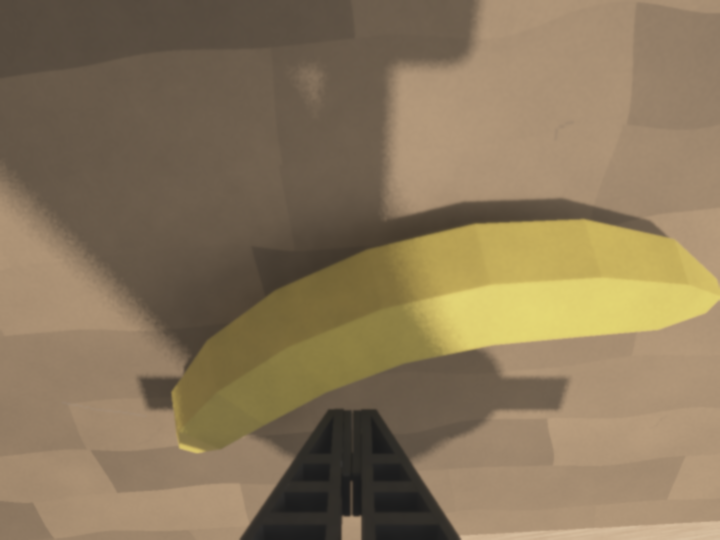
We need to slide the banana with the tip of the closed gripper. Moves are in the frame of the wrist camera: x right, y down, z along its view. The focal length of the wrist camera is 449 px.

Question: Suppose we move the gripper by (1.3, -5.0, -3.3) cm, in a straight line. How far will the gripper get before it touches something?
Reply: About 1.2 cm

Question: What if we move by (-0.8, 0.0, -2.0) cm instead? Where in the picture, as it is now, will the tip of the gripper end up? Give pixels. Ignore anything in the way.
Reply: (318, 459)

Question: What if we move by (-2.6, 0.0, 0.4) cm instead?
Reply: (264, 424)

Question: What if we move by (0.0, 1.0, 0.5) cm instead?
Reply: (352, 460)

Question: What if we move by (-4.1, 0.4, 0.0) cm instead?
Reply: (204, 445)
